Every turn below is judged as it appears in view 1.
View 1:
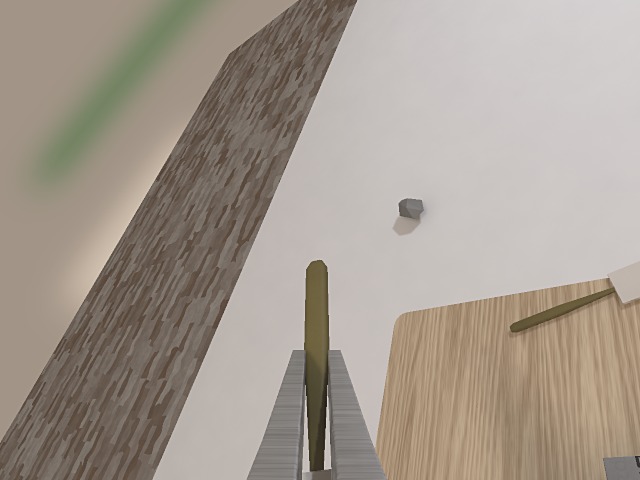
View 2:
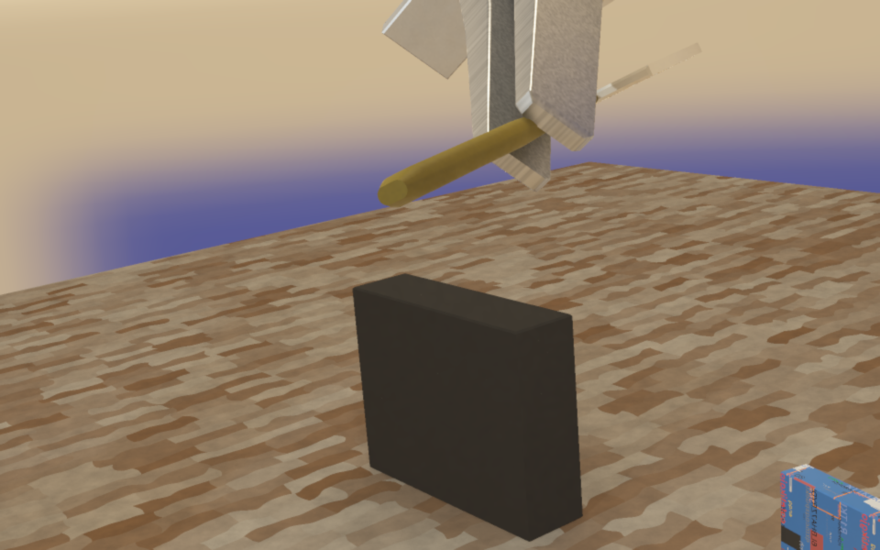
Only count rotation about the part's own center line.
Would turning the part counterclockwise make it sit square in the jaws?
No
